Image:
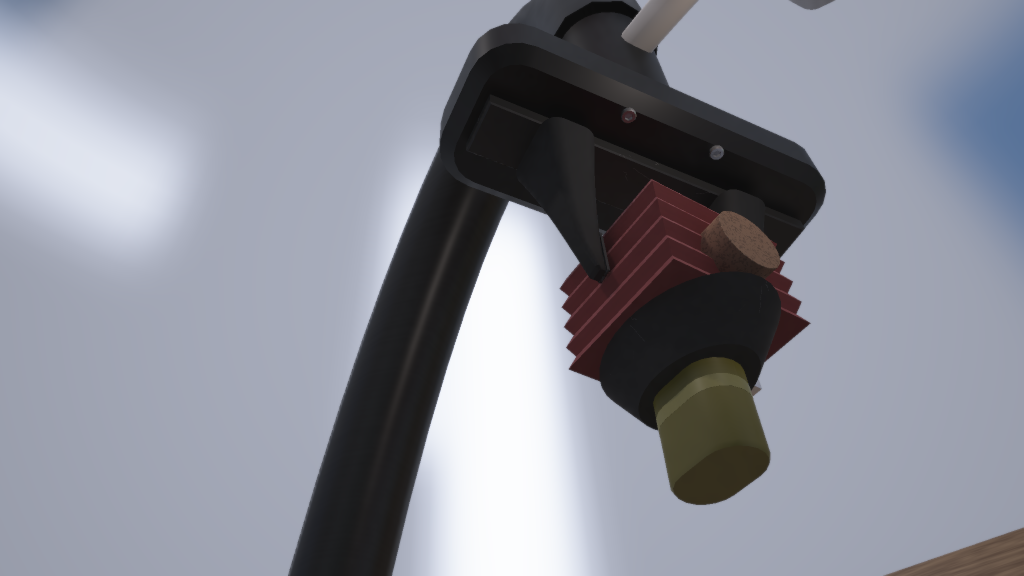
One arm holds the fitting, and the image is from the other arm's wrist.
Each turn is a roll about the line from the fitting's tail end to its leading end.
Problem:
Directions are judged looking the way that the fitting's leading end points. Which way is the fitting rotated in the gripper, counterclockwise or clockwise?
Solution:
Counterclockwise

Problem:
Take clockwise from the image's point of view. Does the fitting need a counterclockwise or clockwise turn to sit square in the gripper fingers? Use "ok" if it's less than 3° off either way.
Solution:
Counterclockwise

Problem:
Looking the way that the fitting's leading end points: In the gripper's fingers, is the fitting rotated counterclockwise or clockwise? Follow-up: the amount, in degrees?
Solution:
Counterclockwise, 6°

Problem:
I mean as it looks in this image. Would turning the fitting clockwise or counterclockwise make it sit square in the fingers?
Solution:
Counterclockwise
